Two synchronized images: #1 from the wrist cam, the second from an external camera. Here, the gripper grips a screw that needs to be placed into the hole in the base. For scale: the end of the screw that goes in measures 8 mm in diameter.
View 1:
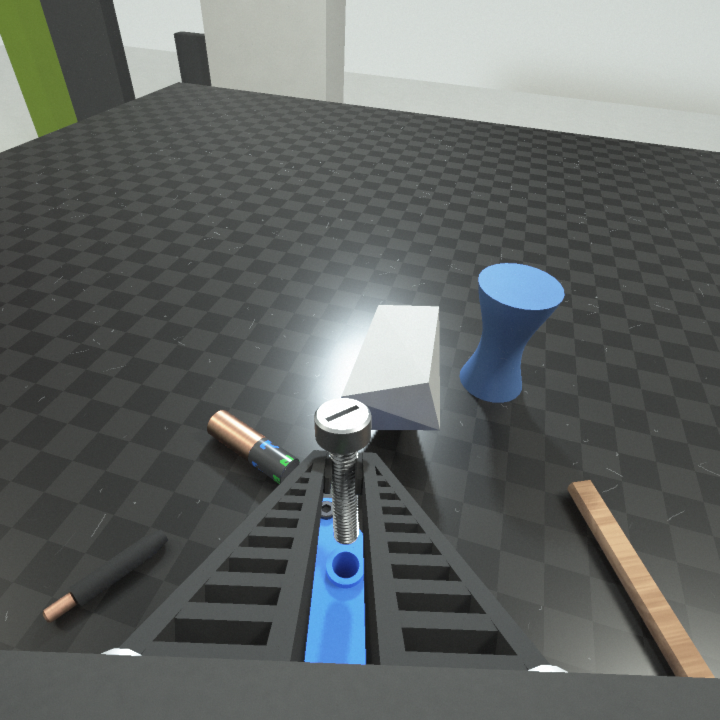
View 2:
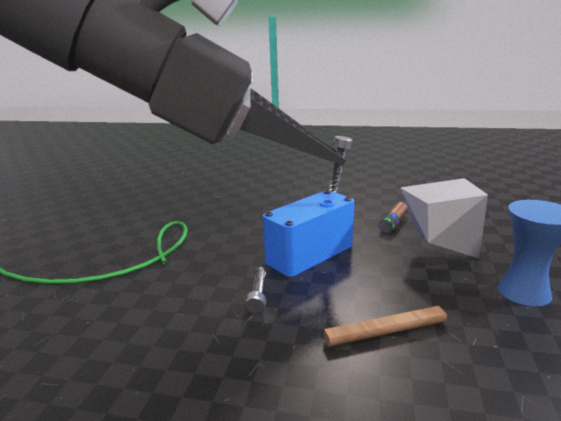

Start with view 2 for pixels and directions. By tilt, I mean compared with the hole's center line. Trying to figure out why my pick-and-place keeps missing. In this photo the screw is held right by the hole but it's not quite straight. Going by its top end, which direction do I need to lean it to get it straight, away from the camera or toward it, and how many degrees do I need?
Toward the camera, 5°
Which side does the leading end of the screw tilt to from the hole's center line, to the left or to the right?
left
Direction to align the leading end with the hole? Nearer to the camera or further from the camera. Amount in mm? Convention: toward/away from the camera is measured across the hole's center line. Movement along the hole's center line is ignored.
nearer, 1.2 mm
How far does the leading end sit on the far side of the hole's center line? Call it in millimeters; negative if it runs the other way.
1.2
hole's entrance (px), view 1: [345, 564]
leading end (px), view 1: [346, 535]
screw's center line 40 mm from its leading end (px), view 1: [343, 435]
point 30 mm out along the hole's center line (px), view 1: [349, 514]
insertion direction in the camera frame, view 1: [-0.04, 0.75, 0.66]
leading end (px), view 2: [332, 190]
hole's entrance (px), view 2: [327, 201]
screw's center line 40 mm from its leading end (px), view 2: [341, 146]
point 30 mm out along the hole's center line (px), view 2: [327, 169]
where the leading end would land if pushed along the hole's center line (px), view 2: [332, 201]
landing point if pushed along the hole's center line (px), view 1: [345, 550]
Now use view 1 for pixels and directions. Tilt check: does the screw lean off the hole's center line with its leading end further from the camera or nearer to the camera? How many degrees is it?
nearer, 11°
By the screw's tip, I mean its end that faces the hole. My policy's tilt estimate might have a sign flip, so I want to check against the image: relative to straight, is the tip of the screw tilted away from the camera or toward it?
The tip is tilted toward the camera.
